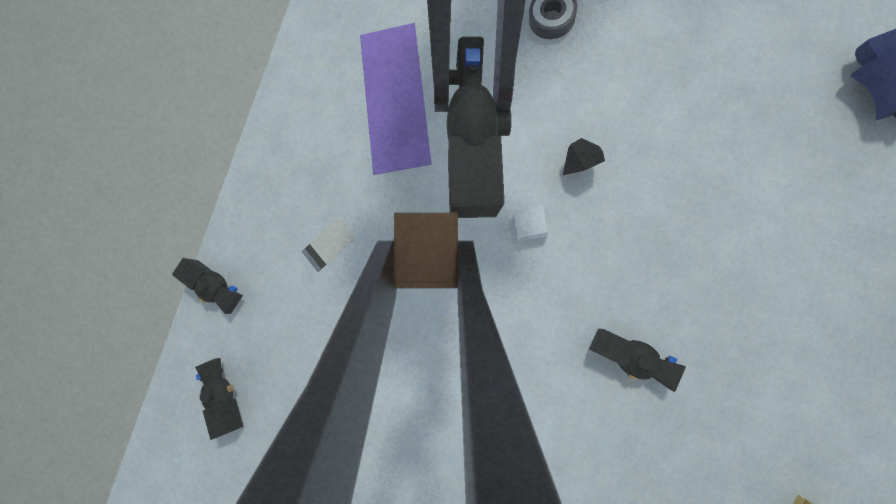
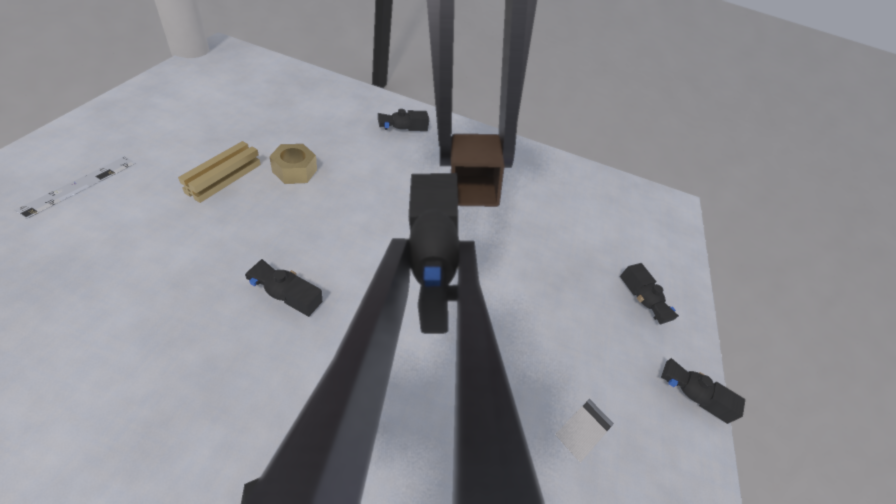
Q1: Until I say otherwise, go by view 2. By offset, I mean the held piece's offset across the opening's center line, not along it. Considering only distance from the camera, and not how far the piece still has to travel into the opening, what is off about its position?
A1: It is too far from the camera
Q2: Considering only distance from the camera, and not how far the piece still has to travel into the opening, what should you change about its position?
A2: Move it closer to the camera
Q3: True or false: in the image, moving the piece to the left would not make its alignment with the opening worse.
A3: False
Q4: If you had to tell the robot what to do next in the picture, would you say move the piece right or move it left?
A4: I'd say move it right.
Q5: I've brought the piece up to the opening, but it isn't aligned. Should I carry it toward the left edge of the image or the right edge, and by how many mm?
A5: The right edge, 16.8 mm
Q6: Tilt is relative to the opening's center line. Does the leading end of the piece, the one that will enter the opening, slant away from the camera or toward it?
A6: toward
